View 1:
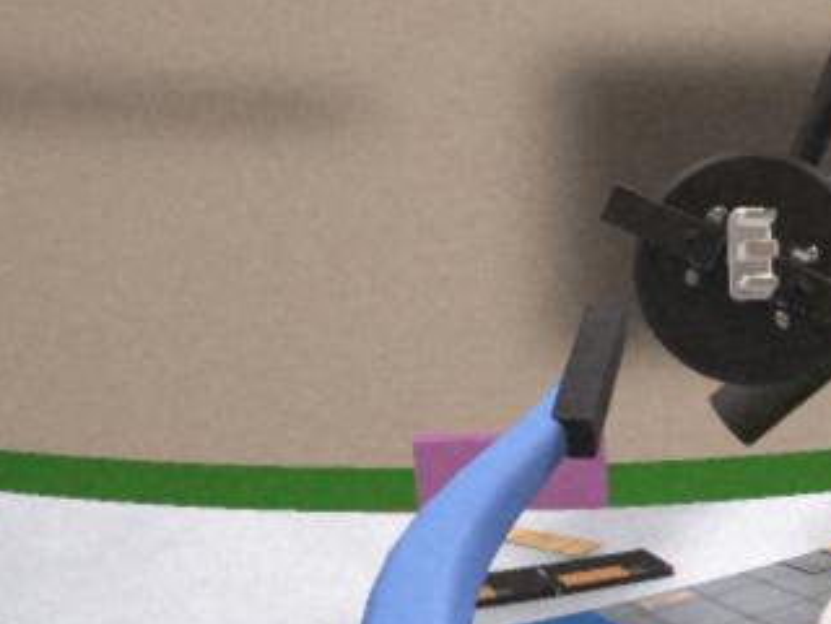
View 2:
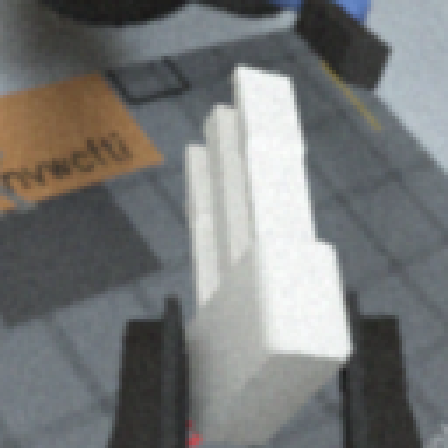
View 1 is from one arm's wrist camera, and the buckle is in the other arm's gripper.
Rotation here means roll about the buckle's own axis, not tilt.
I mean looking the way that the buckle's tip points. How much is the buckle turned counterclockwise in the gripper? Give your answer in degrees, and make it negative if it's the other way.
-26

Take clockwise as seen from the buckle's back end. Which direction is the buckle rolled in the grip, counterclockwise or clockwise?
Clockwise

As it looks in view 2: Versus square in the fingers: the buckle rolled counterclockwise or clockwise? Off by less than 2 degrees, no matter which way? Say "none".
Clockwise

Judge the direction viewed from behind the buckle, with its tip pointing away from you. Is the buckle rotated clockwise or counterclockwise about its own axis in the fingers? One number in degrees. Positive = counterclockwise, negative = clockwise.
-26
